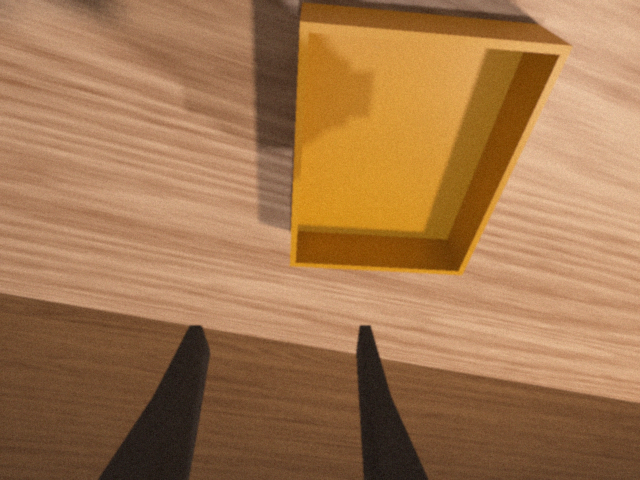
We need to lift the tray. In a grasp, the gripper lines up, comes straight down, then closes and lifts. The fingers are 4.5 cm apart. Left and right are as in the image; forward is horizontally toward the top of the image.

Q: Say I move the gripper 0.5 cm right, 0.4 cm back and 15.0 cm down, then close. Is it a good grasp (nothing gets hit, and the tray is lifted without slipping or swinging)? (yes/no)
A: yes
